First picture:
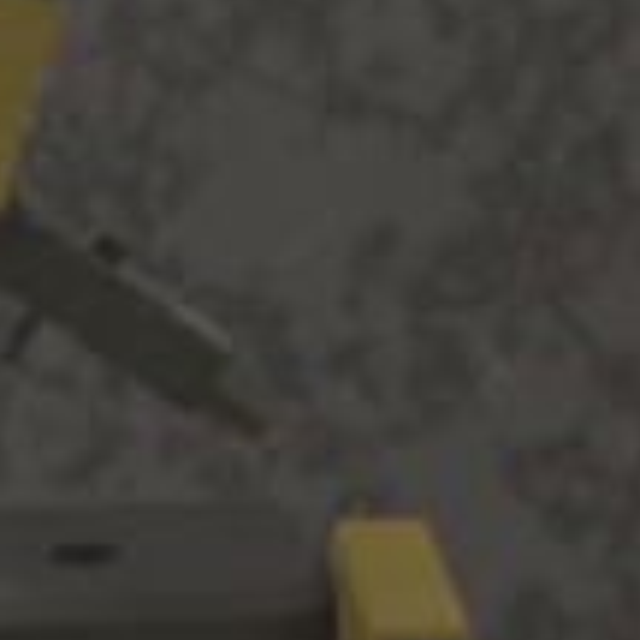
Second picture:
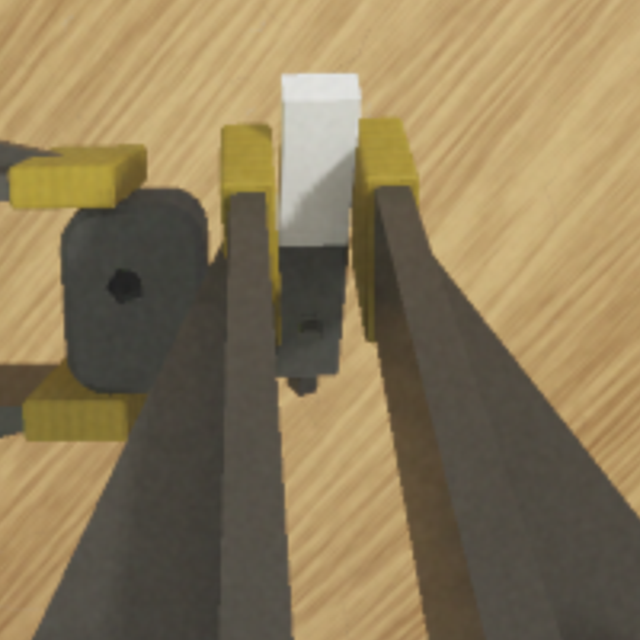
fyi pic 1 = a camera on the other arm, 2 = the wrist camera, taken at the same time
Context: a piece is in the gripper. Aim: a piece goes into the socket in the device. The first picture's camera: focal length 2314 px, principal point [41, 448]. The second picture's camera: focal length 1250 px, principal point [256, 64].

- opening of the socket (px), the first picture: [86, 553]
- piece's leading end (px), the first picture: [268, 417]
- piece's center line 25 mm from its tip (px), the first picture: [14, 242]
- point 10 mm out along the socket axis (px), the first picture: [84, 414]
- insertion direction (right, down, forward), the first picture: [0.02, 0.96, 0.28]
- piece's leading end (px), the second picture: [302, 384]
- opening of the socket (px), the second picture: [124, 286]
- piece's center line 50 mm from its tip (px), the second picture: [317, 146]
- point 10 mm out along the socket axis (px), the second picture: [117, 303]
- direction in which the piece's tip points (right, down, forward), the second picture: [-0.01, 0.77, 0.64]
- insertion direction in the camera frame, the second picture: [0.00, -0.07, 1.00]
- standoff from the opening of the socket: 1.9 mm
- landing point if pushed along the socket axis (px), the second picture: [302, 380]
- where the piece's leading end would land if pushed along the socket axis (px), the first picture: [268, 440]
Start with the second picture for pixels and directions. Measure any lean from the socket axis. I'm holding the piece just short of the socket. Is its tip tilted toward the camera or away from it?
Away from the camera.
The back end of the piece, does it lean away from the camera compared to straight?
No
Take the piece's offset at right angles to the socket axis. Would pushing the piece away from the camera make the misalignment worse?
Yes
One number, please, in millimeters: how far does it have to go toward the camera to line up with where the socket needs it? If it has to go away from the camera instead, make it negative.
+11.1 mm
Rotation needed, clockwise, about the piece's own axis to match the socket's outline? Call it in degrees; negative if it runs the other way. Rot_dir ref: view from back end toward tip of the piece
0
